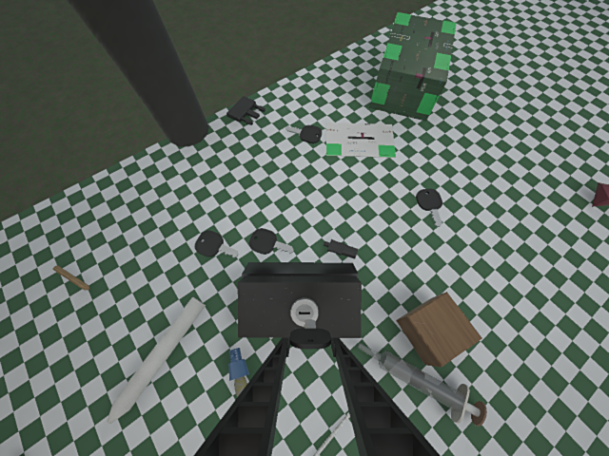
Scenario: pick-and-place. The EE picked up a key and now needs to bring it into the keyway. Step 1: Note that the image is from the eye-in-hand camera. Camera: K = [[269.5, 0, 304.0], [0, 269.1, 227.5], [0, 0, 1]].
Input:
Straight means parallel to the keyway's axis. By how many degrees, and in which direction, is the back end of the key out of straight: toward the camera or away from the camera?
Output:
3°, toward the camera
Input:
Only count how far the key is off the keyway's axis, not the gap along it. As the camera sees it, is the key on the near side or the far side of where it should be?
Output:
the far side
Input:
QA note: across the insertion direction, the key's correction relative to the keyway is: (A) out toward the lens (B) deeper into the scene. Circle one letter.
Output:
A
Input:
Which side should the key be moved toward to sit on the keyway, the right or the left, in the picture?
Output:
left
